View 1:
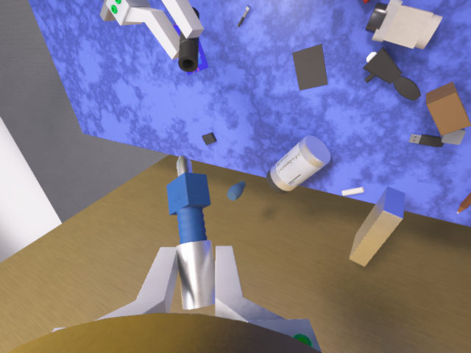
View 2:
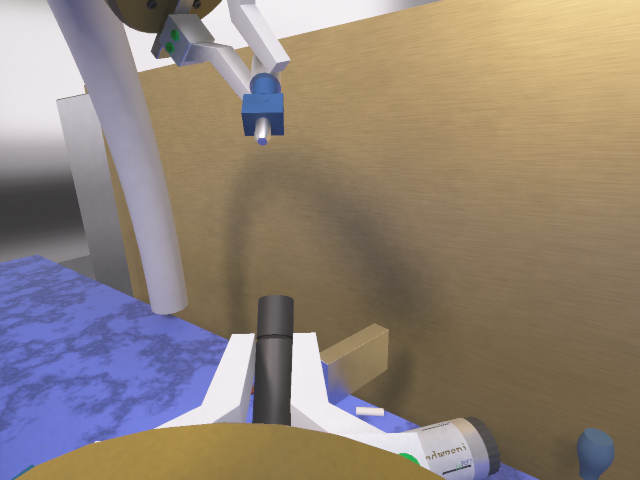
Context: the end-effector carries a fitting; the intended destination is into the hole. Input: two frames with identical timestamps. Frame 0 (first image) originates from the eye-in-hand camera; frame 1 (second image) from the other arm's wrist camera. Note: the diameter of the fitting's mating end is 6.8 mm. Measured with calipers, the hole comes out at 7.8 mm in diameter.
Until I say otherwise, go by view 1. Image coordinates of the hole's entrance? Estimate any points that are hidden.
(188, 64)
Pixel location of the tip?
(183, 157)
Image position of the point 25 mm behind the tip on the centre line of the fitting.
(189, 207)
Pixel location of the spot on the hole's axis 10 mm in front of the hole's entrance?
(187, 77)
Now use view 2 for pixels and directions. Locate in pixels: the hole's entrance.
(276, 300)
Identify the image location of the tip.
(262, 141)
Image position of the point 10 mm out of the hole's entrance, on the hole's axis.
(276, 273)
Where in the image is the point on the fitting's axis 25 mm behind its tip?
(264, 107)
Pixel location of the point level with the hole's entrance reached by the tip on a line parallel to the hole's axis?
(253, 297)
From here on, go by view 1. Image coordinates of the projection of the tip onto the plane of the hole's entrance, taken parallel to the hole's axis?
(188, 53)
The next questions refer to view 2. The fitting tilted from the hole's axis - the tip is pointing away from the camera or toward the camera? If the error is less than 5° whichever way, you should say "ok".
Toward
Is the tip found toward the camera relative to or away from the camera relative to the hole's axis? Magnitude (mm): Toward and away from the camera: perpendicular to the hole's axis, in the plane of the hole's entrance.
3.1 mm toward
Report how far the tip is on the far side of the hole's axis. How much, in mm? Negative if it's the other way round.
-3.1
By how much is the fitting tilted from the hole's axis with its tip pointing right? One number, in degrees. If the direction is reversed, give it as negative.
0
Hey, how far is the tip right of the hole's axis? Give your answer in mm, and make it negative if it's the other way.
-7.6
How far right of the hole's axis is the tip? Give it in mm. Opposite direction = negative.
-7.6
